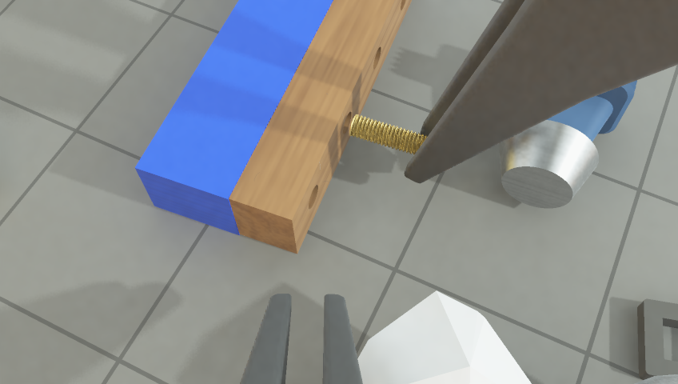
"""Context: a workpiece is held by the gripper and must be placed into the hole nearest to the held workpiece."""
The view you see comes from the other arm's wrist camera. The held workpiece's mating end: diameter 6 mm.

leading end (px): [352, 124]
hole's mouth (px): [347, 123]
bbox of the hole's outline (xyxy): [342, 111, 351, 134]
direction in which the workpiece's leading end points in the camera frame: [-0.94, -0.30, 0.19]
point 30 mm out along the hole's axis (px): [457, 156]
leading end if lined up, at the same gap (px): [356, 125]
